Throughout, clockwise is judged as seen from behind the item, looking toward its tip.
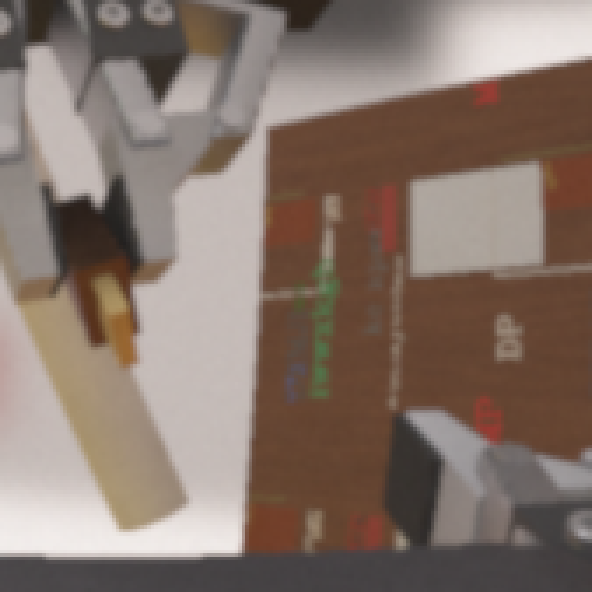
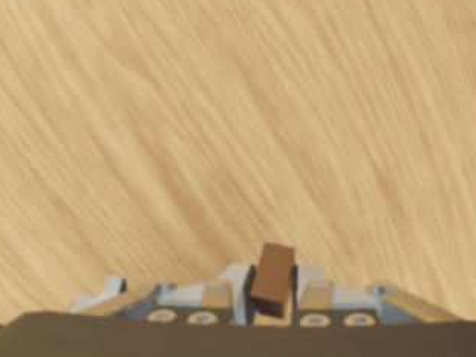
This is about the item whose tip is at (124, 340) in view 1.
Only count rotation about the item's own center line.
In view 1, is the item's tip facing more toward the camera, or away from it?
toward

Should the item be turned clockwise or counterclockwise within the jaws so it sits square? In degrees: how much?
counterclockwise, 12°

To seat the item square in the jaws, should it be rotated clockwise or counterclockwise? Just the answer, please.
counterclockwise
